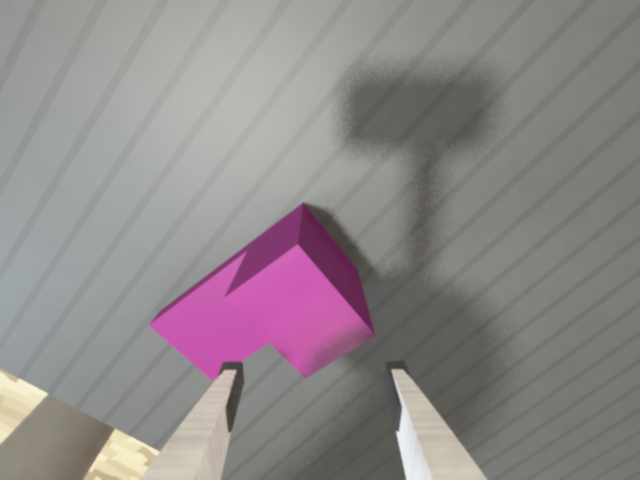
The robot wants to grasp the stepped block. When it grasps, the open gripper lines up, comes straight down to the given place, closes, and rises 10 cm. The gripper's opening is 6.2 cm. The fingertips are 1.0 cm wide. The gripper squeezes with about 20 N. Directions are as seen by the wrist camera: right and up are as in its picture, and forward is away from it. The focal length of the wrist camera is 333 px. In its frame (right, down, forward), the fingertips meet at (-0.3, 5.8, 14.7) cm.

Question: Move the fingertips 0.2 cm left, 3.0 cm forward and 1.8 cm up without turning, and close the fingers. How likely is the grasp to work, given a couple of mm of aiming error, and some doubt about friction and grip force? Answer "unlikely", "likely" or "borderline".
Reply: borderline
